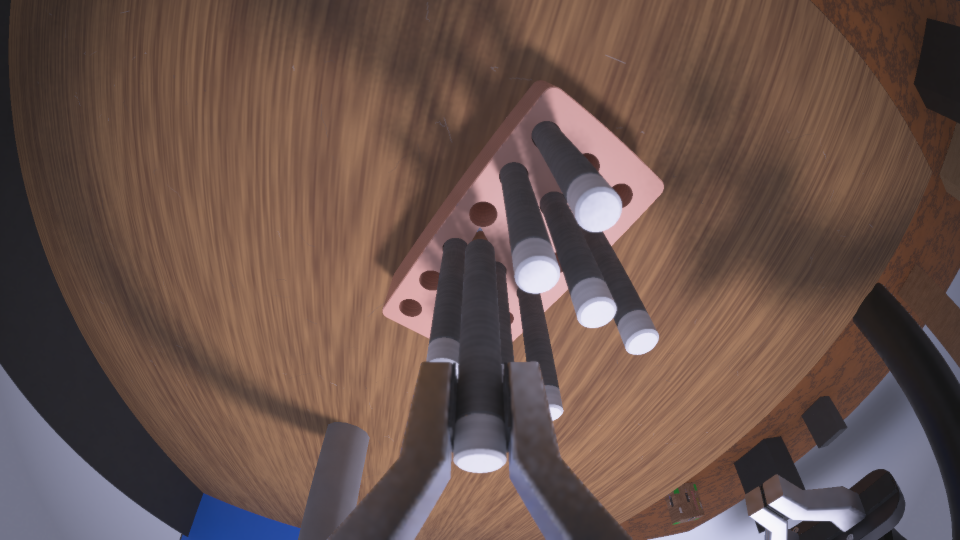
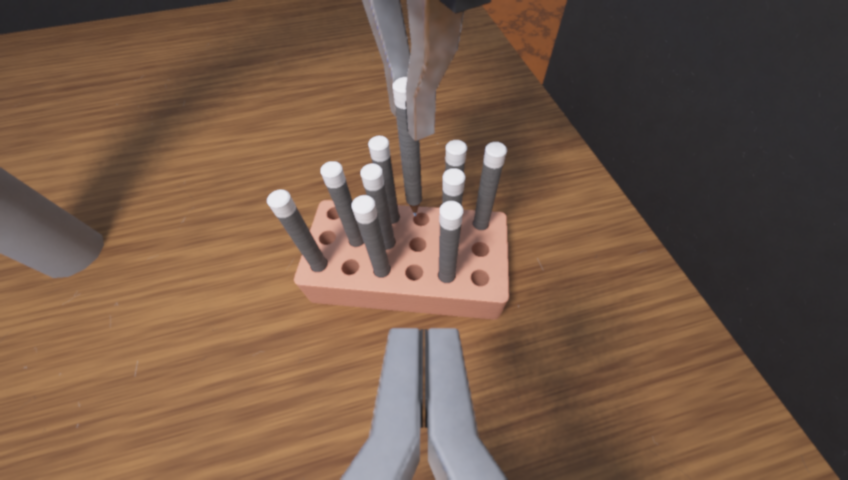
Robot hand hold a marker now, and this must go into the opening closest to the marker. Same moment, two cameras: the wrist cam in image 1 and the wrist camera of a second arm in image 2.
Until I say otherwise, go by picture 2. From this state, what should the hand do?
Shift the marker 5 mm to the right. Then guide it straight in.
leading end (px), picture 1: (480, 228)
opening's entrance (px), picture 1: (483, 214)
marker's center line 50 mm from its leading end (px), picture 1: (480, 287)
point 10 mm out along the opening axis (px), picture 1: (483, 223)
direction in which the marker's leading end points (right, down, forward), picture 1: [0.00, -0.56, 0.83]
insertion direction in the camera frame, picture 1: [0.00, -0.56, 0.83]
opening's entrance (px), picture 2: (421, 219)
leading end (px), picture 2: (415, 215)
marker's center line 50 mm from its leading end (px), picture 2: (412, 175)
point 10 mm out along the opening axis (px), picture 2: (420, 212)
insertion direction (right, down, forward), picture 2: [0.03, 0.53, 0.85]
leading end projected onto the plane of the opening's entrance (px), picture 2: (415, 220)
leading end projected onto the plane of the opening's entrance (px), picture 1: (480, 222)
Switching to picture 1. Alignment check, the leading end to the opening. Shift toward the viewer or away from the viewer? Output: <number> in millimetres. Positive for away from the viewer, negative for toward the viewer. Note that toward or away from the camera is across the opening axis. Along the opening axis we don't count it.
-5
